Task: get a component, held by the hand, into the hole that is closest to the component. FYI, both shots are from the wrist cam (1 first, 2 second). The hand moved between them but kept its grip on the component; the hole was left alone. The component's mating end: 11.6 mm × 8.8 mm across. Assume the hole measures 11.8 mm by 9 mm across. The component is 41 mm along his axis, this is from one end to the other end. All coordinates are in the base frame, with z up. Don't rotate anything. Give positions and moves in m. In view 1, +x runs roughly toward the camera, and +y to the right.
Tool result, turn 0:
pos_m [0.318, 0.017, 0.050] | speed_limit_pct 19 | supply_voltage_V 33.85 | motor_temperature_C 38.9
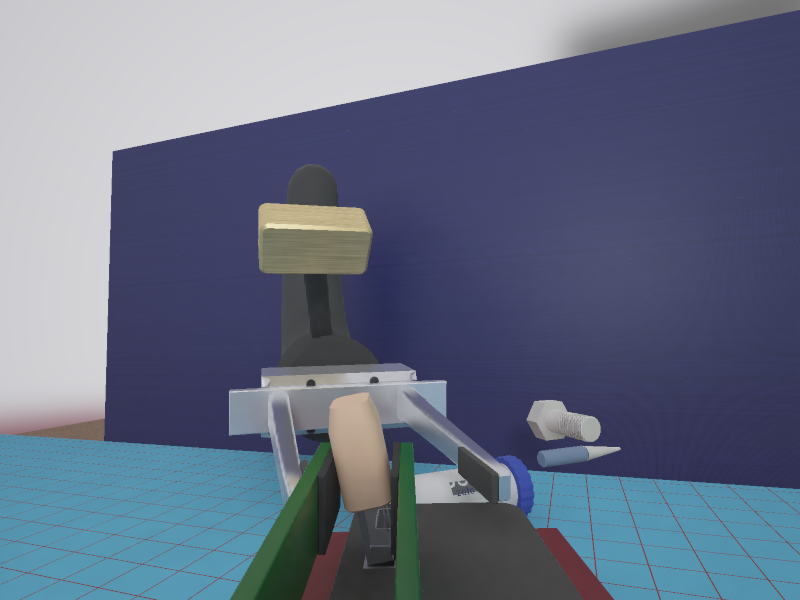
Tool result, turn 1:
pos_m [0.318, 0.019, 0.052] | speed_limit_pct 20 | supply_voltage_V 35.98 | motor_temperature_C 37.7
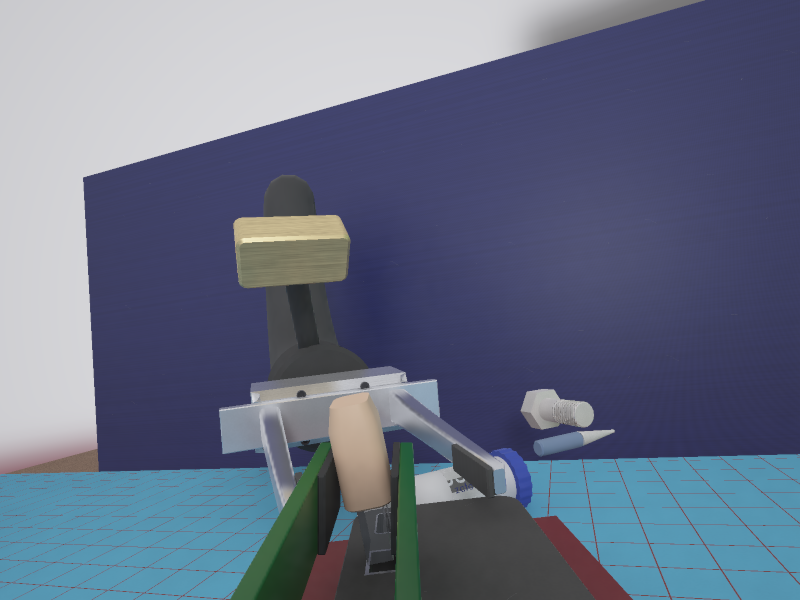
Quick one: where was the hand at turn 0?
[0.318, 0.017, 0.050]
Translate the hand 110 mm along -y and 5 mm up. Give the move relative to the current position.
[0.000, -0.110, 0.005]
